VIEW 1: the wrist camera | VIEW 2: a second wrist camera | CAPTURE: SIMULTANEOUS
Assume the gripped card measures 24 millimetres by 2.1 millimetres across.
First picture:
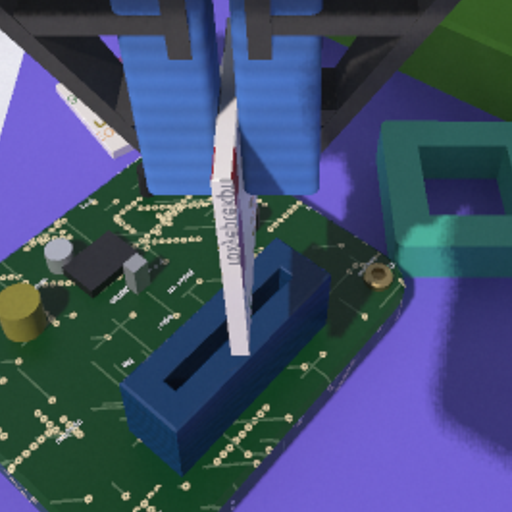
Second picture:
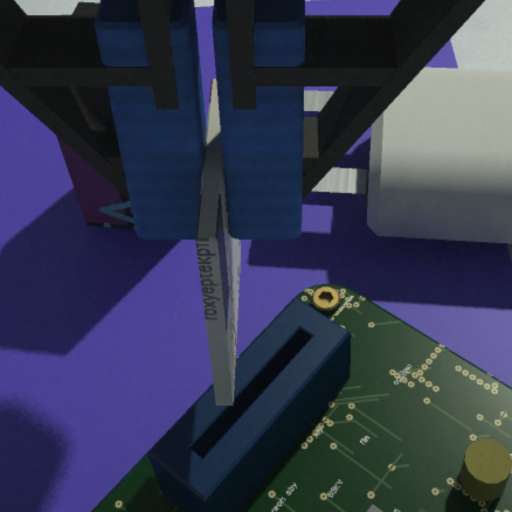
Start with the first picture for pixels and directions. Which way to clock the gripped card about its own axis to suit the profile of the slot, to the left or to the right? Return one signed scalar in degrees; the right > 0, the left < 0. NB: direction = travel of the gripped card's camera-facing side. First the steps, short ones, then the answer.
Across its lower end, its midline runs from [237, 271] to [253, 271]
Matched to the slot, that would run from [239, 267] to [251, 276]
So it's rolled about 39° to the right
So: -39

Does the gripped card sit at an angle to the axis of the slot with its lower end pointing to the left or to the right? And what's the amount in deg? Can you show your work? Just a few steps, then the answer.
Lower end at [245, 271]
30 mm back along its center line: [230, 104]
If it were straight, that would be at [243, 101]
The difference has a component of 12.5 px to the left
At about 9.63 px/mm, that's 12.5 / 9.63 = 1.3 mm
Its upper end leans asin(1.3 / 30) = 2° that way, so its lower end points to the right
So: right, 2°

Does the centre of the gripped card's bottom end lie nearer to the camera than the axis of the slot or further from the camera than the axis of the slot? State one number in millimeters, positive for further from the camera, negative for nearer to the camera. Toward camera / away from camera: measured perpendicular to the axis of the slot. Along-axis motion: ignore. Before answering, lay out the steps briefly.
The first picture: lower end at [245, 271], slot at [231, 324]
The second picture: lower end at [229, 323], slot at [253, 388]
Let g be the gap along the axis, d the offset away from the first picture's camera, and s the offset to the right in the first picture
s ≈ 2.1 mm
In the first picture it looks 6.5 mm out along the axis: 0.54 g + 0.84 d - 0.01 s = 6.5
In the second picture it looks 8.8 mm out along the axis: 0.49 g - 0.87 d + 0.07 s = 8.8
Solving: g = 14.7 mm, d = -1.7 mm
So: -1.7
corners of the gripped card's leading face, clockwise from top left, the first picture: [241, 199], [256, 199], [249, 355], [231, 355]
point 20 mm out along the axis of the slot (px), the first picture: [228, 237]
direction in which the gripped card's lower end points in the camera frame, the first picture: [0.00, 0.69, 0.72]
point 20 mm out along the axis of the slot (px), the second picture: [242, 310]
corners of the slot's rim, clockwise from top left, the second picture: [299, 327], [312, 335], [202, 457], [189, 447]
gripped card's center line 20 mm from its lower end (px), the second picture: [220, 225]
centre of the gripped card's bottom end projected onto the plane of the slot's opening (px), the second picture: [239, 380]
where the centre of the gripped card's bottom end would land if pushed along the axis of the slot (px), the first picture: [245, 334]

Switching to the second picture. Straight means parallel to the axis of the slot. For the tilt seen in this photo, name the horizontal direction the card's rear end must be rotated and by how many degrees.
Left, 3°

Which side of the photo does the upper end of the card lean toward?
The right.
